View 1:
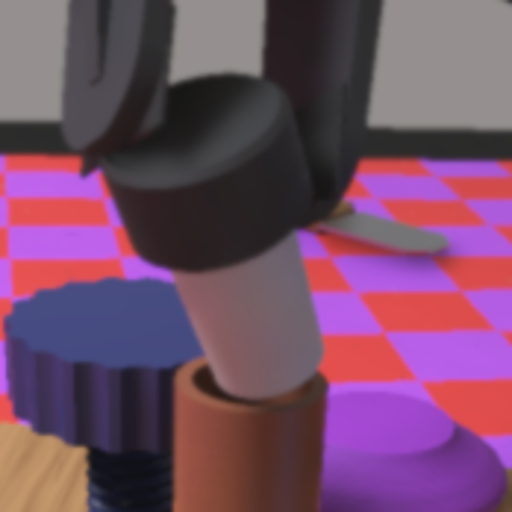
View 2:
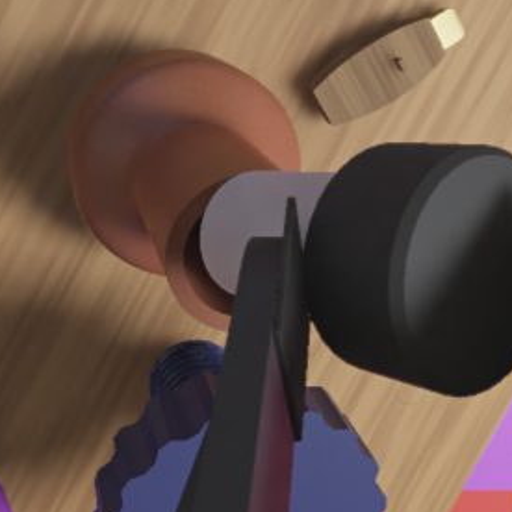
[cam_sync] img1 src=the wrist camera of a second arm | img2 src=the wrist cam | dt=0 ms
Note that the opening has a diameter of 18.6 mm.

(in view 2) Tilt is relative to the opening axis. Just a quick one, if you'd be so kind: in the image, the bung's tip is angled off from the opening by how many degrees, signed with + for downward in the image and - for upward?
+7°

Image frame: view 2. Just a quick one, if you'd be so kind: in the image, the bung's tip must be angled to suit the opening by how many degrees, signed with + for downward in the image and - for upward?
-7°

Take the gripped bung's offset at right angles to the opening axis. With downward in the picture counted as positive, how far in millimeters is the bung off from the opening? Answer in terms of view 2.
-4.7 mm

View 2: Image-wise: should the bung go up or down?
Down

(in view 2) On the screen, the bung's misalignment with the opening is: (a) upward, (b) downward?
(a) upward

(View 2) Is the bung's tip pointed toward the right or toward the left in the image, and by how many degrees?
Toward the left, 23°

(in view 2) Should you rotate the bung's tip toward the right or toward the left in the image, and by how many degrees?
Toward the right, 23°
